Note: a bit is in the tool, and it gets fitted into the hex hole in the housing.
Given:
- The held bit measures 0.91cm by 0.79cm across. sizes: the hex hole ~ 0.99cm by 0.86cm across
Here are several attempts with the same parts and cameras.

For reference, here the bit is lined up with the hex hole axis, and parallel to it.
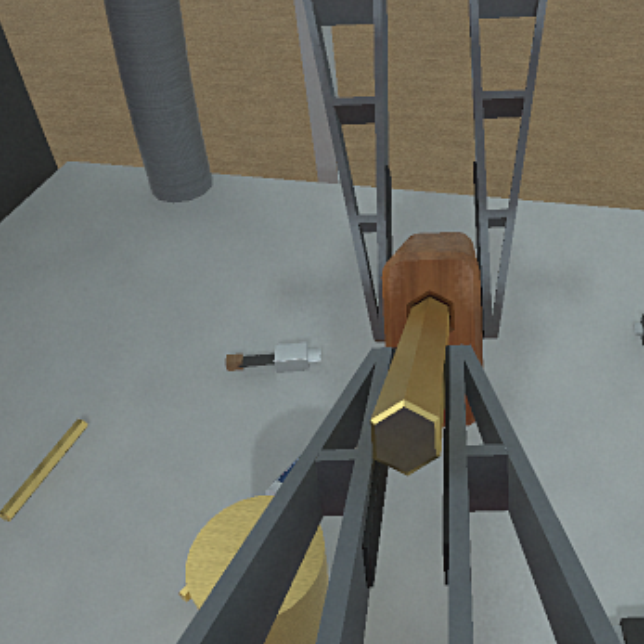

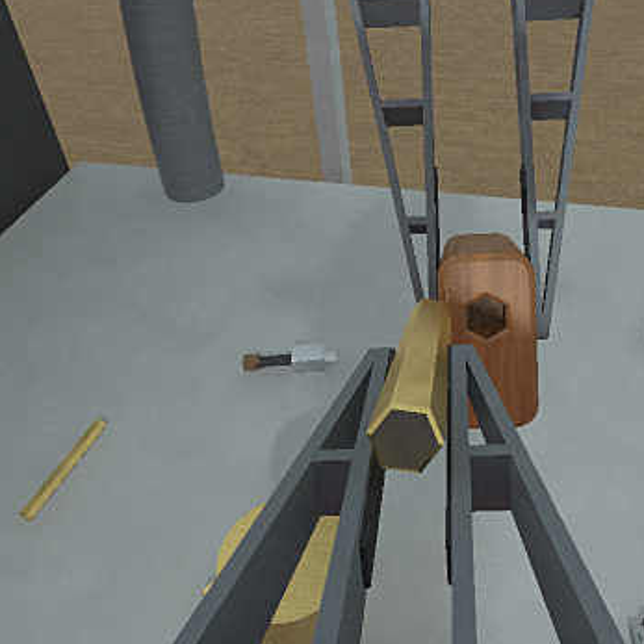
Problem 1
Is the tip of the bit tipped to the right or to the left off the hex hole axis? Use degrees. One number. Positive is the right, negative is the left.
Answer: 0.0
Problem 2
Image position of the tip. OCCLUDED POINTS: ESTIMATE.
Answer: [430, 317]
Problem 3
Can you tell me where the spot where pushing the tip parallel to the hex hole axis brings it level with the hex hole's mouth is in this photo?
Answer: [430, 316]
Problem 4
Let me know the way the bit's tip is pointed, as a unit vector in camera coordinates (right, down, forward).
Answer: [0.02, -0.12, 0.99]
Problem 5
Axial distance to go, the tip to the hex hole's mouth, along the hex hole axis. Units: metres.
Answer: Hard to tell when looking along the axis: roughly 0.0000 to 0.0150 m. A side view would settle it.

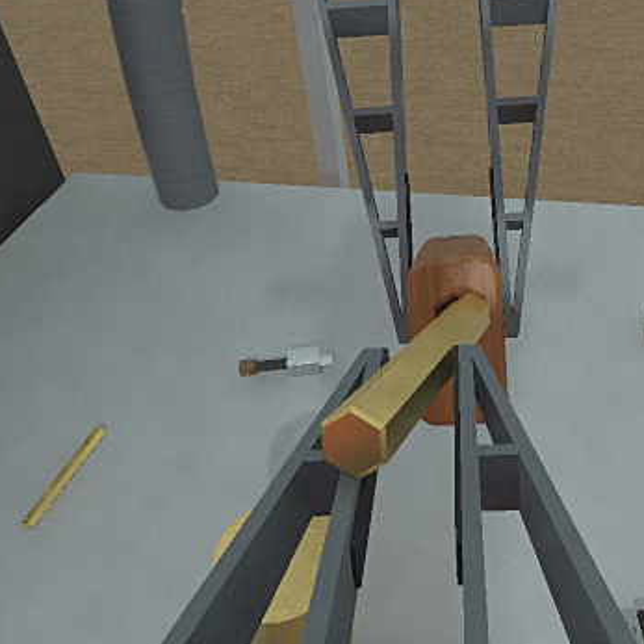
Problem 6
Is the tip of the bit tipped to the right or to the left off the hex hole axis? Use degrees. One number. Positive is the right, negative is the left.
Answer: 11.6
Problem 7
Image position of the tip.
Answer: [471, 313]
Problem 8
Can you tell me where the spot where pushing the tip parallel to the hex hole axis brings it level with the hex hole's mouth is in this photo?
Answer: [471, 307]
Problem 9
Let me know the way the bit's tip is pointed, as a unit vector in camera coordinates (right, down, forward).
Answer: [0.22, -0.14, 0.97]
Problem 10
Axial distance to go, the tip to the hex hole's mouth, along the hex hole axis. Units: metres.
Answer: Hard to tell when looking along the axis: roughly 0.0030 to 0.0210 m. A side view would settle it.

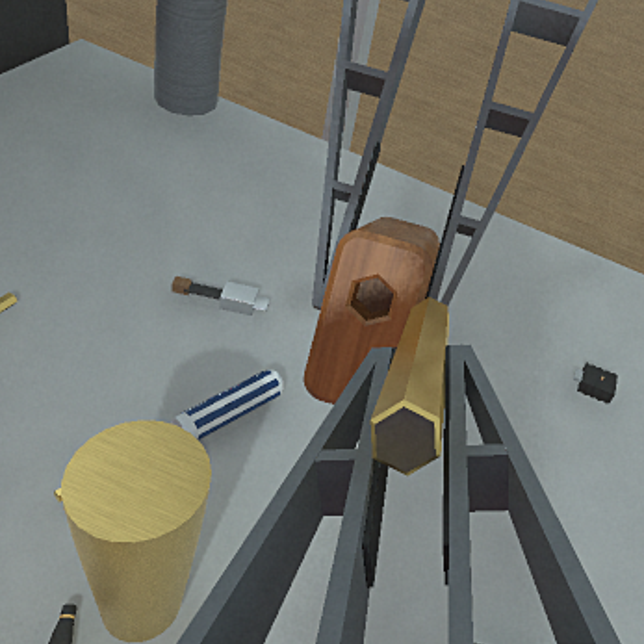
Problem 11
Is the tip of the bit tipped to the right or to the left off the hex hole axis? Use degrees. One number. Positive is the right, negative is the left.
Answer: 0.0
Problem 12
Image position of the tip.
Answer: [430, 317]
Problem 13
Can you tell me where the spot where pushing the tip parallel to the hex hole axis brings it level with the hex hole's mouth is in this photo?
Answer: [430, 317]
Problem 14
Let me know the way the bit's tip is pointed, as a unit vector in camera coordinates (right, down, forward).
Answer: [0.02, -0.12, 0.99]
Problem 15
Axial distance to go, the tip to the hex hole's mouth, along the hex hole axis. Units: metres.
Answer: Hard to tell when looking along the axis: roughly 0.0000 to 0.0140 m. A side view would settle it.

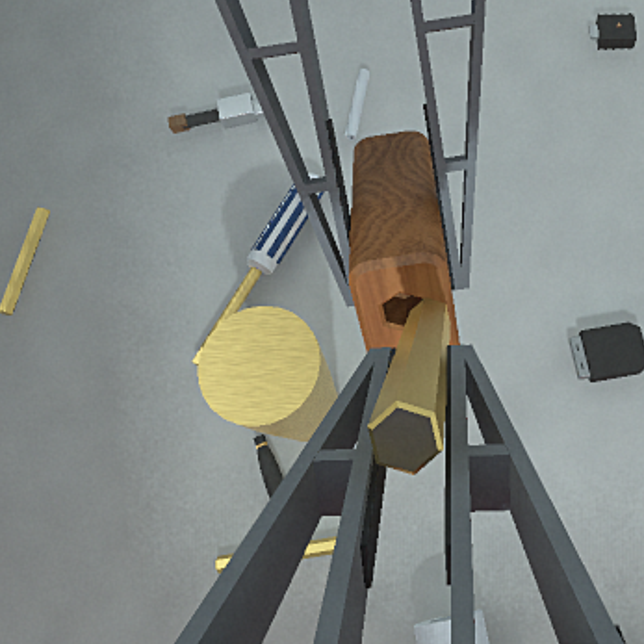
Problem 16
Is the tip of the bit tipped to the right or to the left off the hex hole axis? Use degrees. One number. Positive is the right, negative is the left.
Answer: 4.1
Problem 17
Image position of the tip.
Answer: [430, 317]
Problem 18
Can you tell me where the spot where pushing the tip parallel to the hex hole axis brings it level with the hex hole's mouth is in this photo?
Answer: [429, 311]
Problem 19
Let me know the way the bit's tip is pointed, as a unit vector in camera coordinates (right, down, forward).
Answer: [0.02, -0.12, 0.99]
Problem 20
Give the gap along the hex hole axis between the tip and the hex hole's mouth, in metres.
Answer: 0.0021

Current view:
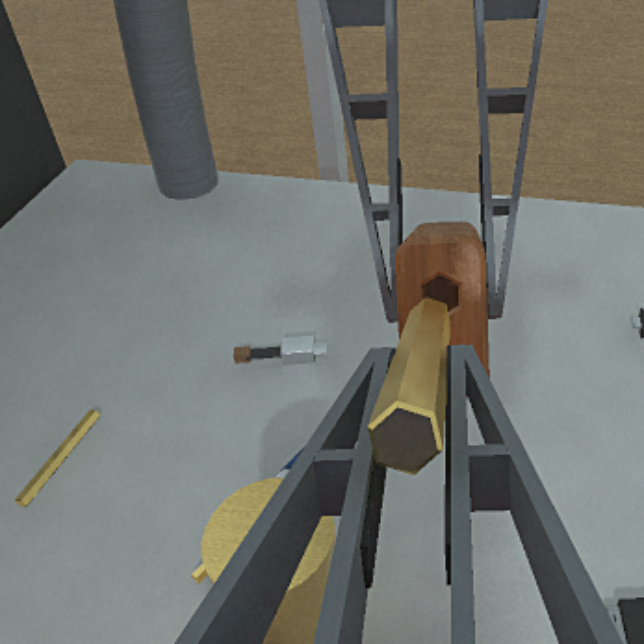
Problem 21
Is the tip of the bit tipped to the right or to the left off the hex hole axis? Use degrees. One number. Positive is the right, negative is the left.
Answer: 0.0
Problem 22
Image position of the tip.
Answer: [430, 317]
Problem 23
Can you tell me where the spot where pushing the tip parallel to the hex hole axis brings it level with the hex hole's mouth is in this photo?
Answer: [432, 306]
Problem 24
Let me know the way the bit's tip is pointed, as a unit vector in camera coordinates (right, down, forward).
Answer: [0.02, -0.12, 0.99]
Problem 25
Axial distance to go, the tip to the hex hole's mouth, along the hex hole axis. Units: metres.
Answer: Hard to tell when looking along the axis: roughly 0.0100 to 0.0280 m. A side view would settle it.

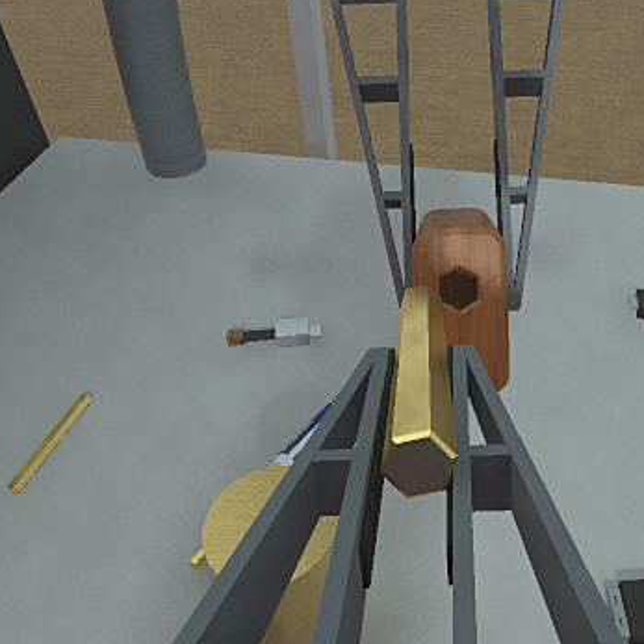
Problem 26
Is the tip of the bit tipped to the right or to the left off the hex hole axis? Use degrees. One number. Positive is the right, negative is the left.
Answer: -1.7
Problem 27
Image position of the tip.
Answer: [420, 302]
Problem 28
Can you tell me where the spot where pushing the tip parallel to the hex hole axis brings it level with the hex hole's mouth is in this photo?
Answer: [422, 296]
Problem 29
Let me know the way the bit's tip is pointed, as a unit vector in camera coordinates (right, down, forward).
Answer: [-0.03, -0.20, 0.98]
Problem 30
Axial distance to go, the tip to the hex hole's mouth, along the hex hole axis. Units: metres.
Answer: Hard to tell when looking along the axis: roughly 0.0040 to 0.0210 m. A side view would settle it.

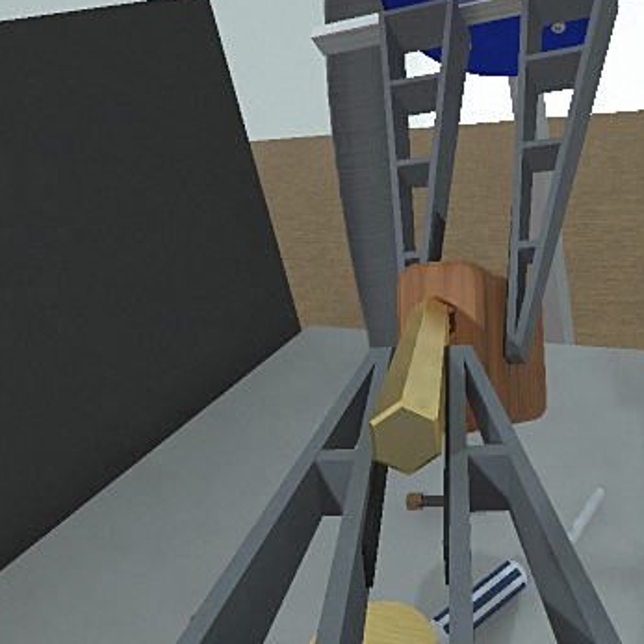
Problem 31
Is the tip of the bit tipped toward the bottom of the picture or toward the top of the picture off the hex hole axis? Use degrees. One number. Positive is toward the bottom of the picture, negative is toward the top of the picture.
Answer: -11.1
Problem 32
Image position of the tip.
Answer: [430, 317]
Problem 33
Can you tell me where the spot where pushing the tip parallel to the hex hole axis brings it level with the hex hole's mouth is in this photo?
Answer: [445, 320]
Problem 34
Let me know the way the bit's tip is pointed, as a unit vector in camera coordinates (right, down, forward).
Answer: [0.02, -0.12, 0.99]
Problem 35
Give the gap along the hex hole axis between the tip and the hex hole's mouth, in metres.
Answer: 0.0089
